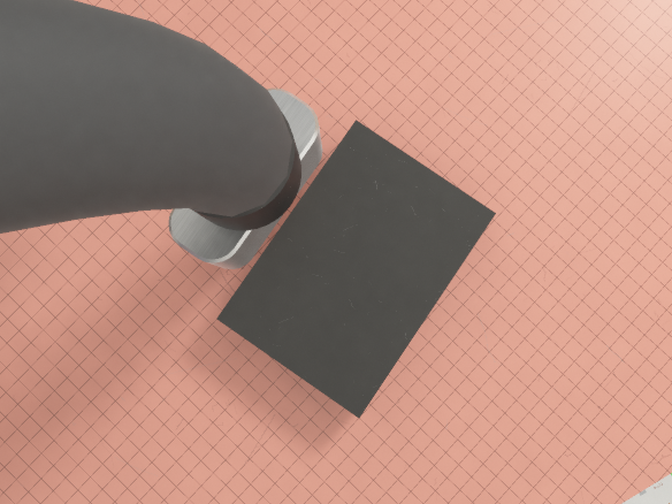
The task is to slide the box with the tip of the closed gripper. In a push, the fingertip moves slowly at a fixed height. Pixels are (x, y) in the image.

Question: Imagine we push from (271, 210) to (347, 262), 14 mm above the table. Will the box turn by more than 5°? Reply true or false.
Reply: false
